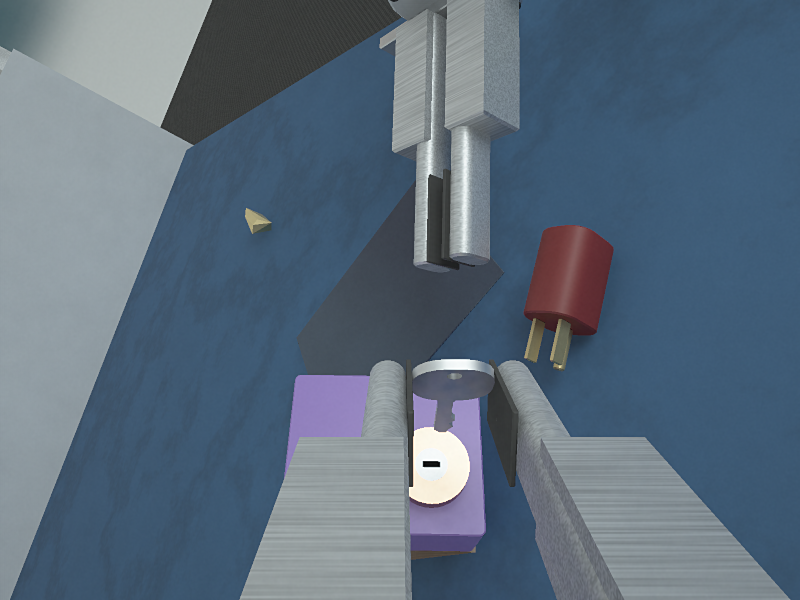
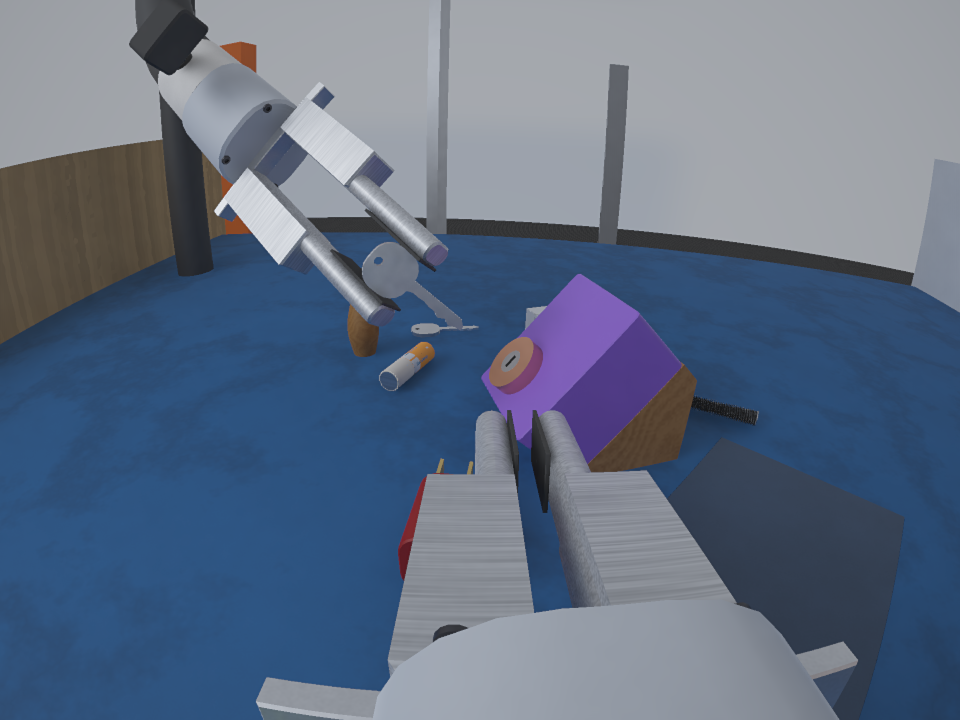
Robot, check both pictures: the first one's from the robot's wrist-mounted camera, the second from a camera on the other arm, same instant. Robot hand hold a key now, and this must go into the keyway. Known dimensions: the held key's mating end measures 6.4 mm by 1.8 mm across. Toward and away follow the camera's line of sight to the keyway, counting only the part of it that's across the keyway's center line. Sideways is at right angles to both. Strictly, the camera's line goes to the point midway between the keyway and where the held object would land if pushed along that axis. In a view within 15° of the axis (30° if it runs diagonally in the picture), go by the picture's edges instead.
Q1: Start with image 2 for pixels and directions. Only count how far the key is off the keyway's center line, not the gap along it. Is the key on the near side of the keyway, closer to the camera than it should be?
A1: Yes
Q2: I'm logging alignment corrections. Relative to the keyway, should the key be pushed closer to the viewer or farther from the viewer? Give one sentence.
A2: It should be pushed farther from the viewer.
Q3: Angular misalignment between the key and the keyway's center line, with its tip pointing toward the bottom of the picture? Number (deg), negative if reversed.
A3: 0
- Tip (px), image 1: (442, 430)
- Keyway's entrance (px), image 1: (431, 464)
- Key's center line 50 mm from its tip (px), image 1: (454, 370)
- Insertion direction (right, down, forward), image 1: [0.00, 0.50, 0.87]
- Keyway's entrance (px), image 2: (510, 361)
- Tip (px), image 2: (461, 328)
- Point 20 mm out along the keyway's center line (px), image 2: (482, 337)
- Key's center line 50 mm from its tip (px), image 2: (377, 259)
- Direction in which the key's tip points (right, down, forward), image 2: [0.69, 0.55, 0.47]
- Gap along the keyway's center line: 32.7 mm
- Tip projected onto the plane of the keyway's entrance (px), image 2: (509, 367)
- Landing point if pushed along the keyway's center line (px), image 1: (437, 456)
